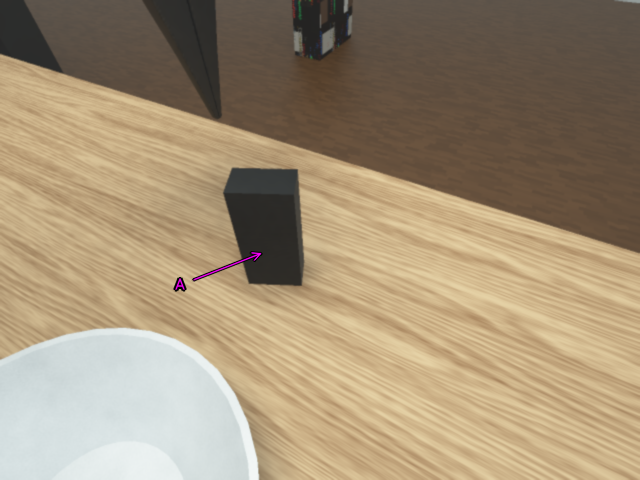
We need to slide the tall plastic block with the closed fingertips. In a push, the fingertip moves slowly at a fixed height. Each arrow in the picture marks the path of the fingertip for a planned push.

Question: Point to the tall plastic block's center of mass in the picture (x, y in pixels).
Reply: [270, 233]
